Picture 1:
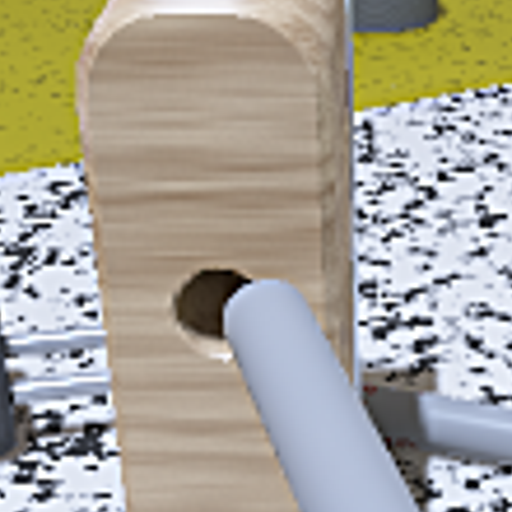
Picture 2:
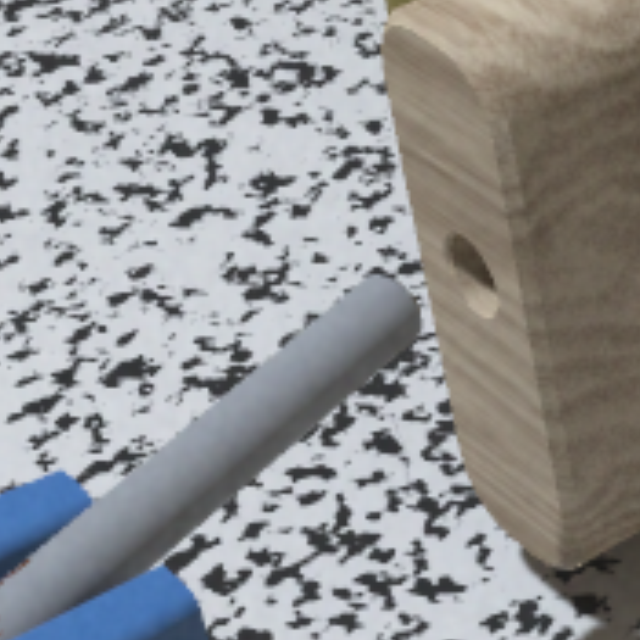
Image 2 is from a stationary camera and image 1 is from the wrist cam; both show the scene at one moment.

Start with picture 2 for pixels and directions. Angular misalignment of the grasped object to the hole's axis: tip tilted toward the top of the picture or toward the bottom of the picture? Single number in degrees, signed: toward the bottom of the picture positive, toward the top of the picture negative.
-11
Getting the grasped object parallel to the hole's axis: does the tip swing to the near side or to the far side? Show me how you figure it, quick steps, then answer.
If it were straight, the grasped object would be seen about 69° from end-on
It's seen about 57° from end-on
Its tail end leans 69 - 57 = 12° to the near side, so its tip points to the far side
Answer: near side
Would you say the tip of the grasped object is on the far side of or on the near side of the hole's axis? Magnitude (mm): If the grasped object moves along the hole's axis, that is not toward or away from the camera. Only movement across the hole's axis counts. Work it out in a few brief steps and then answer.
Picture 2: tip at (398, 302), hole at (471, 275)
Picture 1: tip at (263, 315), hole at (221, 313)
Let g be the gap along the axis, d the offset away from picture 2's camera, and s the offset downward in picture 2
s ≈ -1.2 mm
In picture 2 it looks 9.9 mm out along the axis: 0.92 g + 0.39 d = 9.9
In picture 1 it looks 4.7 mm across the axis (right is positive): -0.6 d + 0.8 s = 4.7
Solving: g = 14.8 mm, d = -9.4 mm
Answer: near side, 9.4 mm
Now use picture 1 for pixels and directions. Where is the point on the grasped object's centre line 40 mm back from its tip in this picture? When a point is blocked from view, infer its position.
(352, 498)
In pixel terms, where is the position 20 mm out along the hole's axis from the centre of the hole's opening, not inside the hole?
(203, 388)
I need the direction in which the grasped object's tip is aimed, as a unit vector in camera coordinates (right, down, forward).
[-0.29, -0.55, 0.78]
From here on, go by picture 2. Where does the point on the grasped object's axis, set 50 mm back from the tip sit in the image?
(124, 534)
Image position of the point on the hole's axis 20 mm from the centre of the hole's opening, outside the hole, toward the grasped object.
(344, 340)
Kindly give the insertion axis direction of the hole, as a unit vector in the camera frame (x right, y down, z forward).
[0.77, -0.40, 0.50]
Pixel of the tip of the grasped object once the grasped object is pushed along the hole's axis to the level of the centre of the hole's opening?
(491, 254)
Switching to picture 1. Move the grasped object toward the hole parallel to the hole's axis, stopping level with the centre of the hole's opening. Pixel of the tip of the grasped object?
(273, 264)
